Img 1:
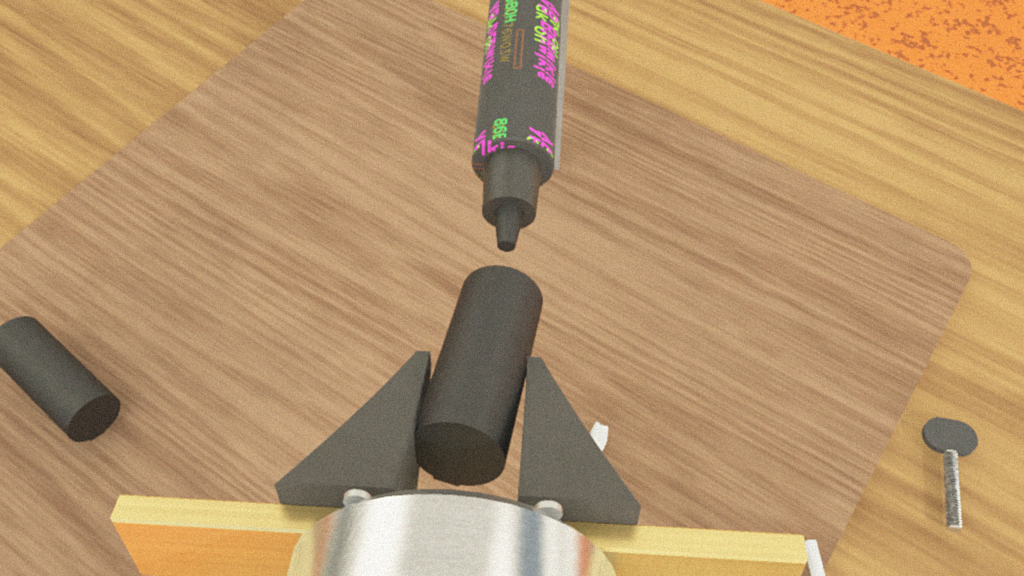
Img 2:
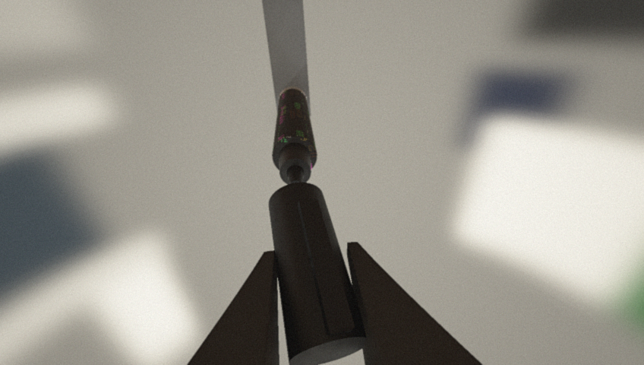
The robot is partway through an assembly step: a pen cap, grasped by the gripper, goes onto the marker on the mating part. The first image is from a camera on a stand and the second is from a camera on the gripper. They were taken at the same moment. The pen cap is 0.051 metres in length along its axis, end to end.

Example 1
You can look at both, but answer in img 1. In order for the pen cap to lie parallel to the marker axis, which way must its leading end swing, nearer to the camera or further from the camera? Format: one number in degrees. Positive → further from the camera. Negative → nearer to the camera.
-14
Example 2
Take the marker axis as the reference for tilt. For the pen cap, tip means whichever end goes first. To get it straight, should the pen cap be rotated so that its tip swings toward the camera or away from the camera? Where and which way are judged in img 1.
Toward the camera
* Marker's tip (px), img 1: [506, 246]
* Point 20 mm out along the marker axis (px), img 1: [501, 312]
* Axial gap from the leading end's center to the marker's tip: 0.0142 m
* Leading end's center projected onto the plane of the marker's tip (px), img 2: [295, 181]
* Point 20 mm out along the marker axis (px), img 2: [297, 214]
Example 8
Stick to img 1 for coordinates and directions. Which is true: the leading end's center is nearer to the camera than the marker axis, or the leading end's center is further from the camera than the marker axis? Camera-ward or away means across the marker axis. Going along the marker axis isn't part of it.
Further
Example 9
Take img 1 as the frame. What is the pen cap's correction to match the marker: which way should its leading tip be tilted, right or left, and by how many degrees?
Left, 8 degrees
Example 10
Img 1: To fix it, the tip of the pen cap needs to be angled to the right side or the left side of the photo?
It needs to be angled to the left side.
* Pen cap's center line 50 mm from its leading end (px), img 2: [329, 349]
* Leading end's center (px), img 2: [296, 201]
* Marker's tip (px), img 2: [295, 185]
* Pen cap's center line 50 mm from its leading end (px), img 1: [457, 452]
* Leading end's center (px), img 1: [502, 296]
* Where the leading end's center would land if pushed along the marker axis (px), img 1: [506, 250]
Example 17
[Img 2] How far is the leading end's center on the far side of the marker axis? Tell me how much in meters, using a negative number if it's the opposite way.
-0.0018
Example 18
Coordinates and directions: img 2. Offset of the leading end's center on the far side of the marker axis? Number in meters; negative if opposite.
-0.0018
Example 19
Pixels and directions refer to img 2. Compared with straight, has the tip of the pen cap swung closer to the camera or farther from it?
closer
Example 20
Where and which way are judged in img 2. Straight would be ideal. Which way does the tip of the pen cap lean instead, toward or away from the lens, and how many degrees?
Toward the lens, 14°
